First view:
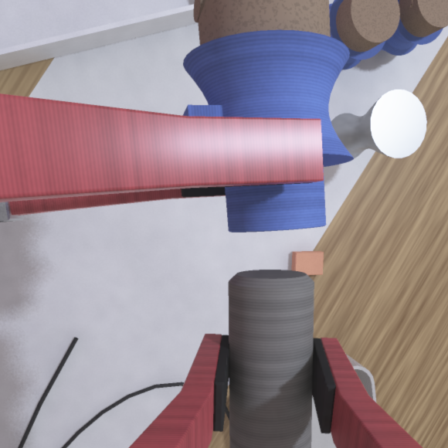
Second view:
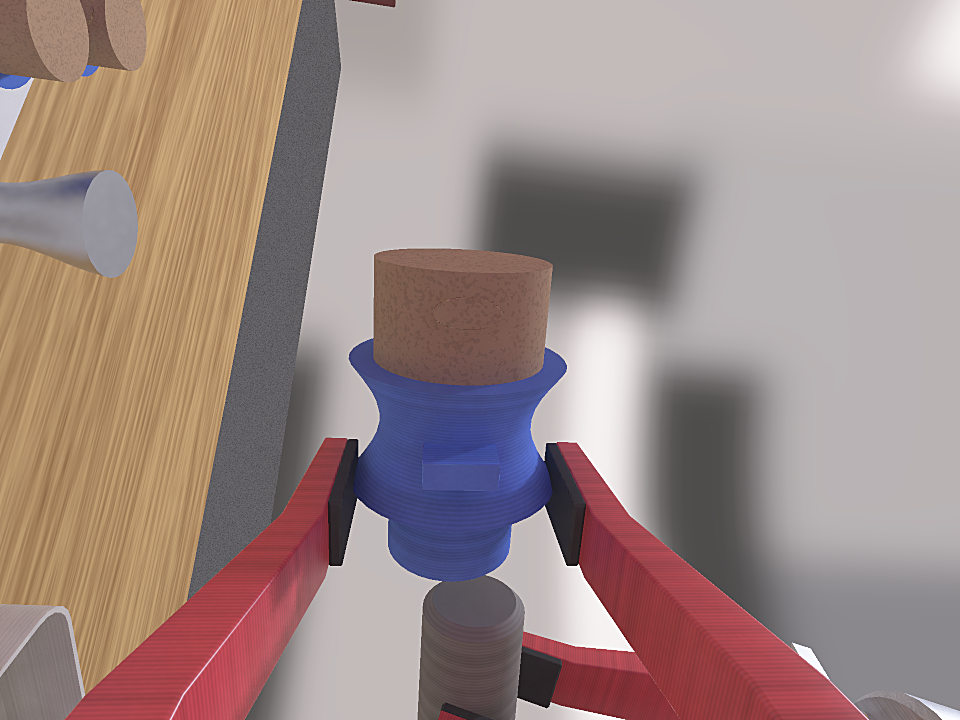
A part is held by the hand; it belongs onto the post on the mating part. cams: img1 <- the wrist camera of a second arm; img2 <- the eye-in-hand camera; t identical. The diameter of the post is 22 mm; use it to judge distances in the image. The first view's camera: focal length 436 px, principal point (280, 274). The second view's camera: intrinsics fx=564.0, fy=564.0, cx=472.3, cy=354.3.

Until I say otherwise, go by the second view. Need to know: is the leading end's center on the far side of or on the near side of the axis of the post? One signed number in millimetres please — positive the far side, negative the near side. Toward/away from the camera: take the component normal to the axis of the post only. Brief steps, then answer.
The second view: leading end at (449, 541), post at (474, 598)
The first view: leading end at (277, 228), post at (271, 273)
Let g be the gap along the axis, d the offset away from the second view's camera, and s the offset to the right in the second view
s ≈ -6.2 mm
In the second view it looks 10.8 mm out along the axis: 0.81 g + 0.58 d + 0.02 s = 10.8
In the first view it looks 1.5 mm across the axis (right is positive): 0.98 d + 0.21 s = 1.5
Solving: g = 11.4 mm, d = 2.9 mm
Final answer: 2.9
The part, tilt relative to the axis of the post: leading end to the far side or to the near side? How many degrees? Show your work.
Leading end at (449, 541)
50 mm back along its center line: (460, 315)
If it were straight, that would be at (462, 312)
The difference has a component of 2.8 px to the near side
At about 0.77 px/mm, that's 2.8 / 0.77 = 3.6 mm
Its tail end leans asin(3.6 / 50) = 4° that way, so its leading end points to the far side
Final answer: Far side, 4 degrees
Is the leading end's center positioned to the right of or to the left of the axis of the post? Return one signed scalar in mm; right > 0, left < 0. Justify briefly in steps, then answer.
Leading end at (449, 541), post at (474, 598)
Gap along the axis ≈ 11.4 mm
Pushed straight on, it lands at (446, 588)
Its miss has a component of 28.4 px left
Scale that way ≈ 4.59 px/mm
Offset = 28.4 / 4.59 = 6.2 mm
Final answer: -6.2
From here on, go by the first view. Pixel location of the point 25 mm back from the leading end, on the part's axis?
(271, 132)
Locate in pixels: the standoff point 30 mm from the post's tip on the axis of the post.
(272, 153)
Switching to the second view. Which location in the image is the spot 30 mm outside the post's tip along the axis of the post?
(483, 468)
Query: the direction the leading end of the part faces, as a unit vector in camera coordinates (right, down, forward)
[-0.06, 0.96, 0.29]
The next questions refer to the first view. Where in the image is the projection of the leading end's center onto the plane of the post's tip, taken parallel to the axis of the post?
(277, 270)
